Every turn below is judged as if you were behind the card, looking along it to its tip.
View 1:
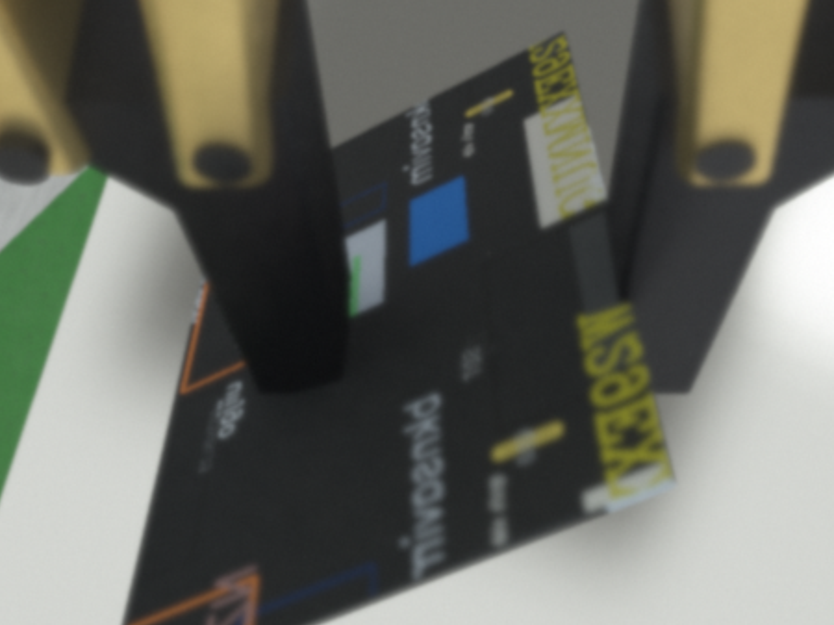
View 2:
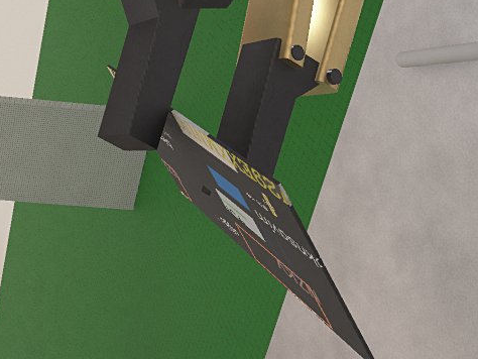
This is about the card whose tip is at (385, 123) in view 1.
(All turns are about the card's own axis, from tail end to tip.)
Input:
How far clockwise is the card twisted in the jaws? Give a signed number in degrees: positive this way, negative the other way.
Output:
-27

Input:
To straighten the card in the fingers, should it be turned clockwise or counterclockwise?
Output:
Clockwise
